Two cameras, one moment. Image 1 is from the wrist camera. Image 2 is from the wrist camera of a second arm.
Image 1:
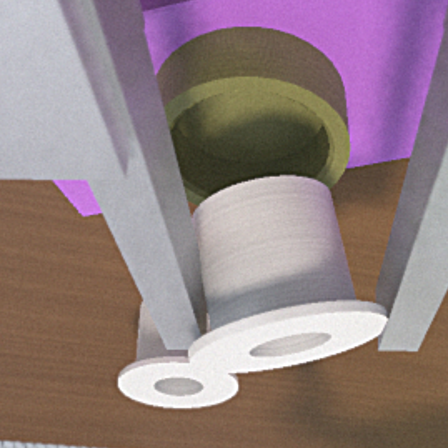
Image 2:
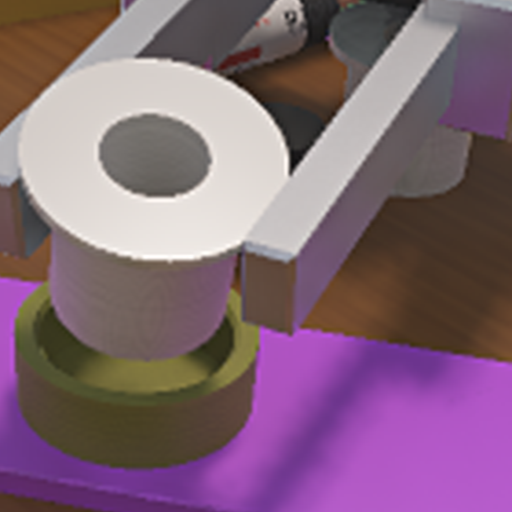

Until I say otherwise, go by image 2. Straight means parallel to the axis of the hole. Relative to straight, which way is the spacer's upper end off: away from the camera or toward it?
Its upper end is off toward the camera.
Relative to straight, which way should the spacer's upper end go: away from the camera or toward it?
Its upper end should go away from the camera.
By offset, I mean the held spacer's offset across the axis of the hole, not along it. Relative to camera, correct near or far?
Far
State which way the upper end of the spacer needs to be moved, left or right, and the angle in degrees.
Left, 3 degrees
